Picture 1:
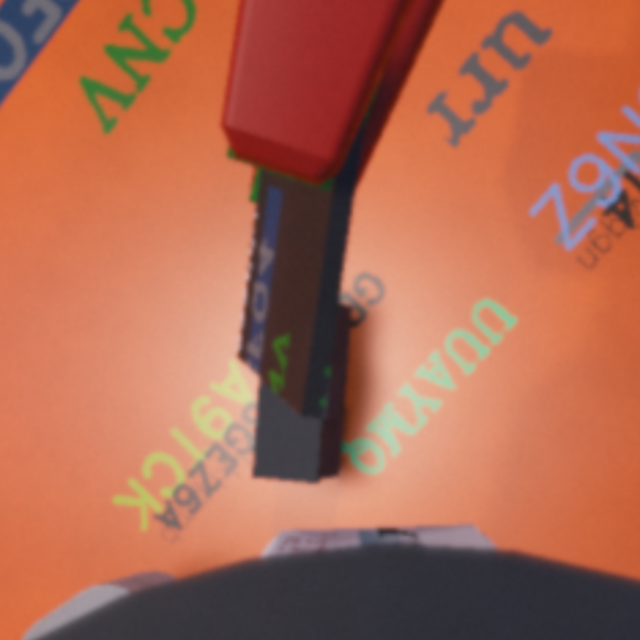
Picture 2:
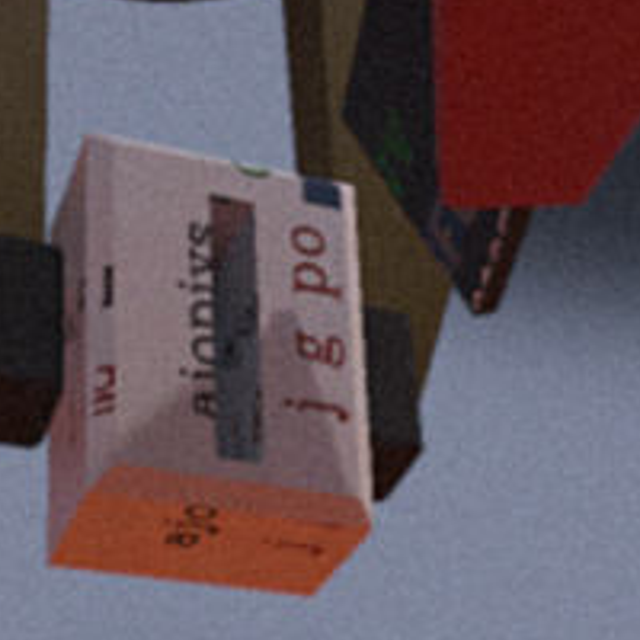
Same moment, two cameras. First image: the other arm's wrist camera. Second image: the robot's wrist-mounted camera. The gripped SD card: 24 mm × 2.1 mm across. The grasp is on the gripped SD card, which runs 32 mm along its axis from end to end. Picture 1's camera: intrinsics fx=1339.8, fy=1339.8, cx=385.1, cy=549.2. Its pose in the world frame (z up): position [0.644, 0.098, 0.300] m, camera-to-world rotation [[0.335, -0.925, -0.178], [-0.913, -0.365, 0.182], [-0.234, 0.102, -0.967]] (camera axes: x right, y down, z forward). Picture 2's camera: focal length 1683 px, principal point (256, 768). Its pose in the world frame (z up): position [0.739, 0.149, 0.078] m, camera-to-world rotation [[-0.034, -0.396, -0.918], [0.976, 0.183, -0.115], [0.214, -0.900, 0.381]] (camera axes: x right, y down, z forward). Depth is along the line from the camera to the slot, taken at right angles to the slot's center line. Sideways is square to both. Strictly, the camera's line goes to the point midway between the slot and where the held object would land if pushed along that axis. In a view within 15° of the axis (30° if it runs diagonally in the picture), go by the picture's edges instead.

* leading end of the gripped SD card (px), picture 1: (276, 386)
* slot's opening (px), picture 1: (380, 539)
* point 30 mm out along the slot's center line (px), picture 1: (371, 241)
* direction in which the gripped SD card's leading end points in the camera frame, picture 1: [-0.16, 0.94, 0.31]
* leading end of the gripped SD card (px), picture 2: (415, 212)
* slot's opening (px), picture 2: (235, 325)
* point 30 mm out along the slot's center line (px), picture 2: (373, 95)
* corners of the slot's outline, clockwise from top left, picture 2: (208, 193), (254, 202), (264, 464), (215, 457)
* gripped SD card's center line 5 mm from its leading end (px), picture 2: (429, 161)
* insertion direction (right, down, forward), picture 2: [-0.33, 0.31, 0.89]
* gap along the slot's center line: 16 mm
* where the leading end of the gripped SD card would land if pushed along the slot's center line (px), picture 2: (340, 320)
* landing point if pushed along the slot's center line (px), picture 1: (282, 545)

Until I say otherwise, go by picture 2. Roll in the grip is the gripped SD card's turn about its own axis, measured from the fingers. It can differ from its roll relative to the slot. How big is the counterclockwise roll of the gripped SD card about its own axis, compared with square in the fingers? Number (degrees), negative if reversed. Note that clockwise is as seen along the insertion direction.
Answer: 21

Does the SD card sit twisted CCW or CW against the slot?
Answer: It sits twisted 20° CCW.

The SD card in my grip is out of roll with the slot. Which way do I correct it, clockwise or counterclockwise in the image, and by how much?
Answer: Clockwise, by 20°.

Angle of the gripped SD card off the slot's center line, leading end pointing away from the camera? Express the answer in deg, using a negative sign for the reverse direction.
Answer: -6

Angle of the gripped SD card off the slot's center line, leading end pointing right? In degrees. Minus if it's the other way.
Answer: 15

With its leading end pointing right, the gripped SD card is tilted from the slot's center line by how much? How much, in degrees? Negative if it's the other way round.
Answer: 15

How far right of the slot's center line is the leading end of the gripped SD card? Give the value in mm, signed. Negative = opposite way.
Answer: 7

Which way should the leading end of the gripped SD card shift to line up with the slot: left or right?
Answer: left

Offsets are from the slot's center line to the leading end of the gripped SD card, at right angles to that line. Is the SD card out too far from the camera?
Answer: Yes

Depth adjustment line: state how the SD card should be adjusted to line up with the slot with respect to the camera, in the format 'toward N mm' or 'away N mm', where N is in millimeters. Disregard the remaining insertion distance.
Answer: toward 7 mm

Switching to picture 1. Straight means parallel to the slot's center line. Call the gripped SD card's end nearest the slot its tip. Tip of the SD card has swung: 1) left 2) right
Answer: 1

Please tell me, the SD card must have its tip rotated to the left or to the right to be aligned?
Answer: To the right.
